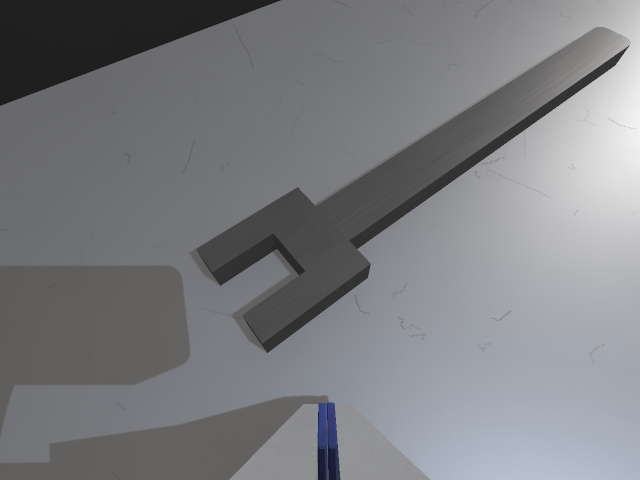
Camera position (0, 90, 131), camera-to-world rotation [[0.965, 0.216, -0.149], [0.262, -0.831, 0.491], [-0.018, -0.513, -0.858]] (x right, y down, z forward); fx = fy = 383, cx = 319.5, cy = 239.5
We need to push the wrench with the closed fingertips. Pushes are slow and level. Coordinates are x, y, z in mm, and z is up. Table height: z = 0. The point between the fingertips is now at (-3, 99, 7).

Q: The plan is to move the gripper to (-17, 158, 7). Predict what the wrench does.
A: It slides, and turns clockwise by about 10° (seen from above).

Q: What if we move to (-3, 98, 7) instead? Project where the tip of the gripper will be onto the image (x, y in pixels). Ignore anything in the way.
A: (326, 434)

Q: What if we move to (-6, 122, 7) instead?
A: (335, 351)

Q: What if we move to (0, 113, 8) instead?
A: (347, 386)

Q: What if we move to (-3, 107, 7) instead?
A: (333, 404)
